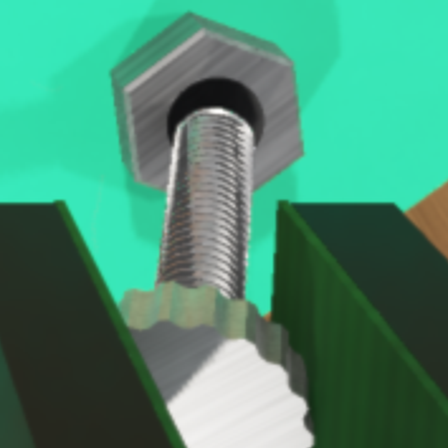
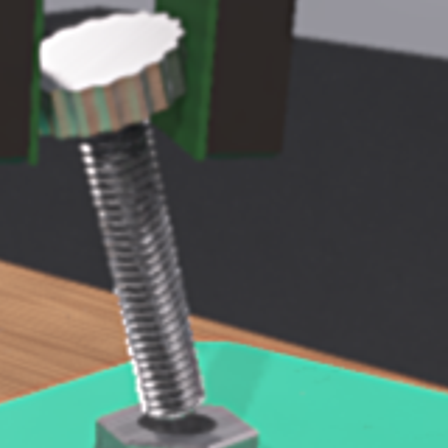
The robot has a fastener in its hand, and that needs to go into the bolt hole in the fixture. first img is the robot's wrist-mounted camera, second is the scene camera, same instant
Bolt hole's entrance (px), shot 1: (215, 123)
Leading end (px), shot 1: (215, 141)
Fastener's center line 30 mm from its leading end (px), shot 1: (190, 378)
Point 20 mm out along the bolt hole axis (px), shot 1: (297, 228)
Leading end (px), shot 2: (175, 403)
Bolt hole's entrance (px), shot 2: (177, 422)
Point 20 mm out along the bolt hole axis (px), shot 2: (194, 208)
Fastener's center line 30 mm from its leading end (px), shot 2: (108, 102)
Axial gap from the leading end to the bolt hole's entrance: 2.1 mm
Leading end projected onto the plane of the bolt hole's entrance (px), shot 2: (173, 424)
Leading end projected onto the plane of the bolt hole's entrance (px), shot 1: (208, 131)

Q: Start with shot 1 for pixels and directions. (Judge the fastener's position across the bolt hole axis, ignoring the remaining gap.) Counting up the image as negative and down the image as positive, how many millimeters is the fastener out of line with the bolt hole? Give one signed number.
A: +0.6 mm

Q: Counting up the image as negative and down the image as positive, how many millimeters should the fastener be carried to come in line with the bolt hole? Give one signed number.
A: -0.6 mm

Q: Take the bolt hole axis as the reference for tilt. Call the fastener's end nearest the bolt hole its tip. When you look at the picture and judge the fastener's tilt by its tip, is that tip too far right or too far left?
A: The tip is too far right.

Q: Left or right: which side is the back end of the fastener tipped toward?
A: Left

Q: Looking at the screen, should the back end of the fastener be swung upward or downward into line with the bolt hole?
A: upward

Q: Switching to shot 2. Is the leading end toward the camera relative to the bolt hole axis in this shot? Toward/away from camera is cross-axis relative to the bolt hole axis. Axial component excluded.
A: Yes

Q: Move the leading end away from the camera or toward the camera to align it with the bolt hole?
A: Away
